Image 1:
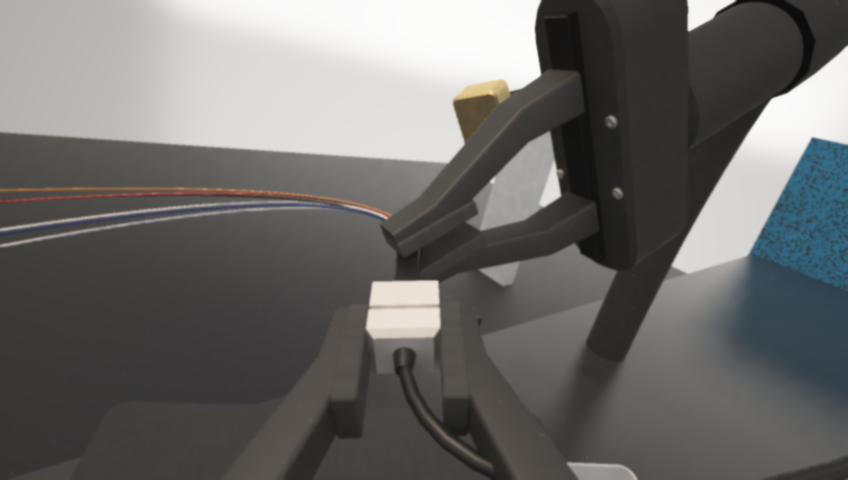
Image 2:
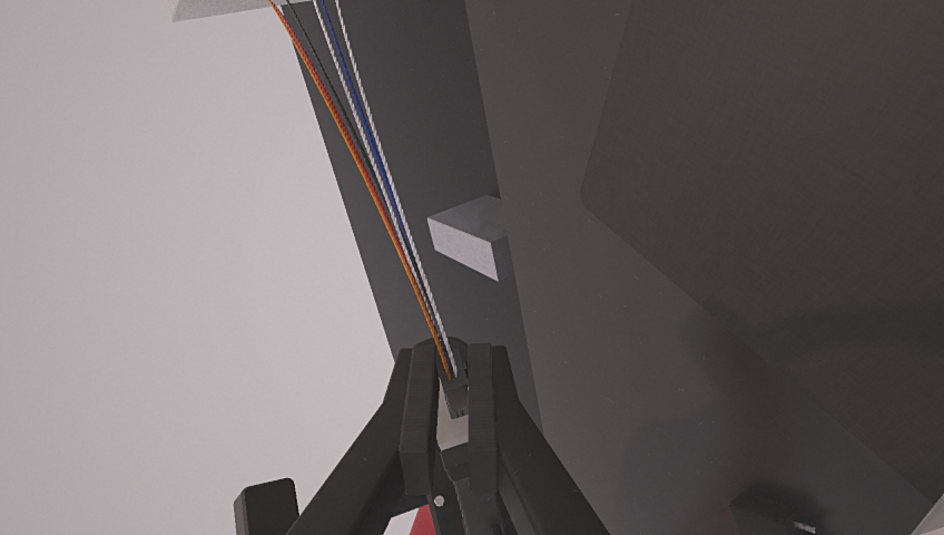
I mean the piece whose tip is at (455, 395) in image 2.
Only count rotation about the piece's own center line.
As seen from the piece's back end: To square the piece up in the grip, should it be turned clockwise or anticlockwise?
Clockwise
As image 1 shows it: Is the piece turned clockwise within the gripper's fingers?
Yes
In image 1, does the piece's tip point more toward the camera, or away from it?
Toward
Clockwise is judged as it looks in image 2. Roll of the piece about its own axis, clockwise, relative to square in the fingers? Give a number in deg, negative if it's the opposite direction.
-16.3
